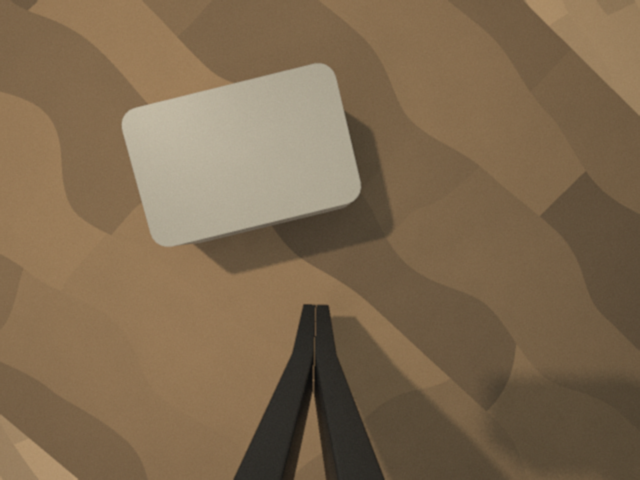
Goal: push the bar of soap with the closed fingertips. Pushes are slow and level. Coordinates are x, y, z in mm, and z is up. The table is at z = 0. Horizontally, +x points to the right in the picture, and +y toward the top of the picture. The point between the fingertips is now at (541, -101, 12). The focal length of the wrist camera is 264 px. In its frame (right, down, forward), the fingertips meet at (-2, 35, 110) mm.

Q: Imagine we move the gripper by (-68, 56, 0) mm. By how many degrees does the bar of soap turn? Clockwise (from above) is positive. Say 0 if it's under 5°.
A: 35

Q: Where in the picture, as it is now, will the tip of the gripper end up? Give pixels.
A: (148, 186)

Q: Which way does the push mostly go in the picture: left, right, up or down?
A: left

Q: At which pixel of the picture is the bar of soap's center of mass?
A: (250, 164)

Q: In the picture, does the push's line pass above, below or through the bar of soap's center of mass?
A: Below it

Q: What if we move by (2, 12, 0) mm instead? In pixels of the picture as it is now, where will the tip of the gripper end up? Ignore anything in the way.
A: (320, 294)

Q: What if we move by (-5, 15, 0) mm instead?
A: (304, 286)

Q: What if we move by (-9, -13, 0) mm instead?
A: (293, 354)

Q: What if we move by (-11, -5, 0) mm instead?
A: (288, 335)

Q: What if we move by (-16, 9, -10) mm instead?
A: (280, 296)
